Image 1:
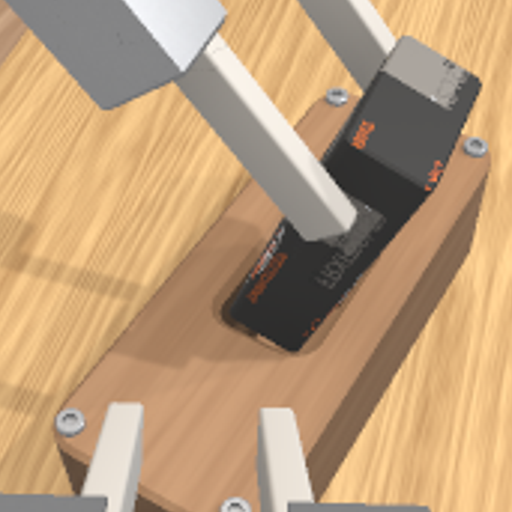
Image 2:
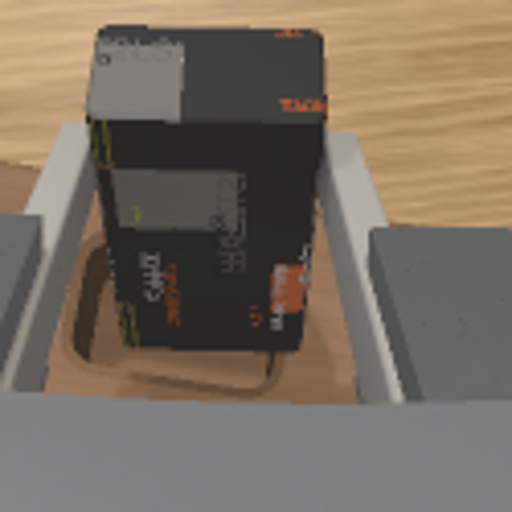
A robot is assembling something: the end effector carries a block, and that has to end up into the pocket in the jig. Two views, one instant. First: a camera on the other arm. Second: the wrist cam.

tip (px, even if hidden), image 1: (288, 284)
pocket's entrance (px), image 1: (298, 276)
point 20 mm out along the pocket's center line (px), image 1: (300, 219)
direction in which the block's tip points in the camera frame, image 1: [-0.32, 0.49, 0.81]
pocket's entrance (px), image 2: (177, 314)
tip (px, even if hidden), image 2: (213, 310)
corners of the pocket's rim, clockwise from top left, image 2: (89, 236), (287, 268), (270, 391), (66, 358)
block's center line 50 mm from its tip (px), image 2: (208, 136)
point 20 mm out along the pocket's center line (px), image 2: (173, 296)
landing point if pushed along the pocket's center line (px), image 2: (213, 314)
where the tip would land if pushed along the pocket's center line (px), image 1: (288, 297)
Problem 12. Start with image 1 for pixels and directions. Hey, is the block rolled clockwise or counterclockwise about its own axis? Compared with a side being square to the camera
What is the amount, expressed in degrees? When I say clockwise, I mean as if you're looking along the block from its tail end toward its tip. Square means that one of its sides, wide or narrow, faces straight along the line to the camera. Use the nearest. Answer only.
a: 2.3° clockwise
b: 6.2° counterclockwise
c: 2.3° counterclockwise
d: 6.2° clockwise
b
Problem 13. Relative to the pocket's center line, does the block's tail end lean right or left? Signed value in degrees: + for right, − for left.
20.4
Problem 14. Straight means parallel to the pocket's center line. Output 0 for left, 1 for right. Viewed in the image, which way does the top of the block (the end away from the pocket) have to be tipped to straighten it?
0
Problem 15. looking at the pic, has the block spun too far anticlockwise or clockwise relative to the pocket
anticlockwise
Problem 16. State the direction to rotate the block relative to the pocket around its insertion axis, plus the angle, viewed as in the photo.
clockwise, 7.0°
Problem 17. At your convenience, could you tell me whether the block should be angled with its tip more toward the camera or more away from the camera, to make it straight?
Toward
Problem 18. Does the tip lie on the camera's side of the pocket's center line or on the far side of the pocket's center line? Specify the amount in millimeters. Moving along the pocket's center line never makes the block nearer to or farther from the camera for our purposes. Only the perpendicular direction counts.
camera's side, 6.3 mm
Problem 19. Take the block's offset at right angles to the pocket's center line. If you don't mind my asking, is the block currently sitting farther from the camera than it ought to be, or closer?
closer
